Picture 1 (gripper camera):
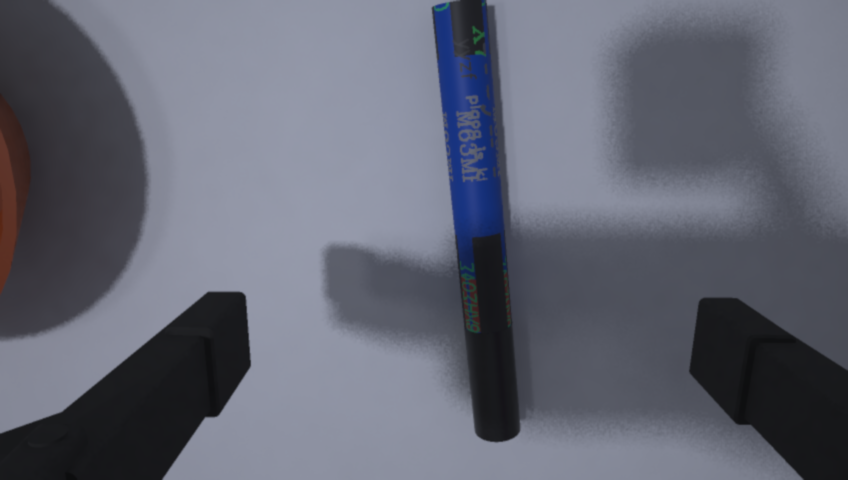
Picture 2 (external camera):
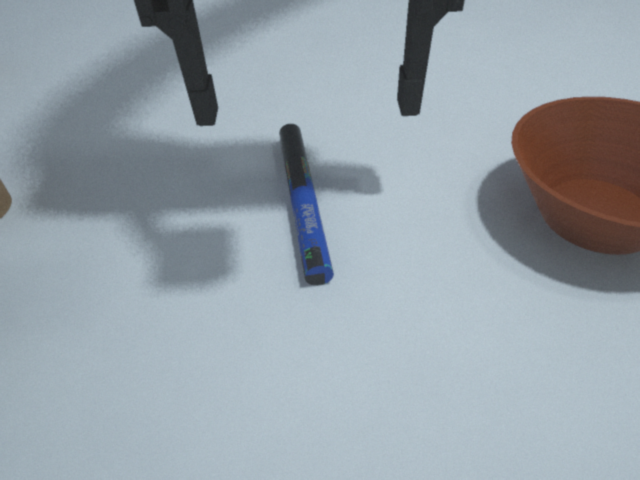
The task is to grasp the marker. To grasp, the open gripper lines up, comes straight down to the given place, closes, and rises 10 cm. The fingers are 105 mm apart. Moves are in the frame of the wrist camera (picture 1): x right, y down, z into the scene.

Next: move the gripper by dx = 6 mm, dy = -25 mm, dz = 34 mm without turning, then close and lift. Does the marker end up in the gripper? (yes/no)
no

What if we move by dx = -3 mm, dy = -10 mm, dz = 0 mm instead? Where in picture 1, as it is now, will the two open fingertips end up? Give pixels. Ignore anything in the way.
(236, 289) and (680, 294)
